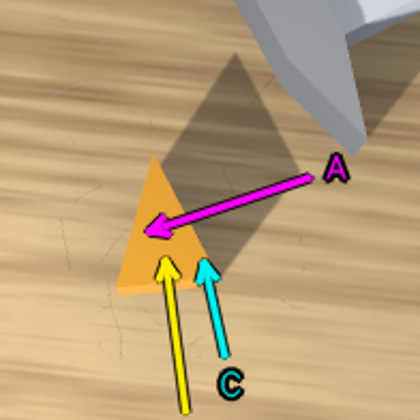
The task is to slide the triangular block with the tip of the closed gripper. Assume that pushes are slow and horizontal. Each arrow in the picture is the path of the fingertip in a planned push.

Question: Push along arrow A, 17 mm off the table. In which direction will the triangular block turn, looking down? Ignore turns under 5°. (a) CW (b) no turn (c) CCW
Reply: c
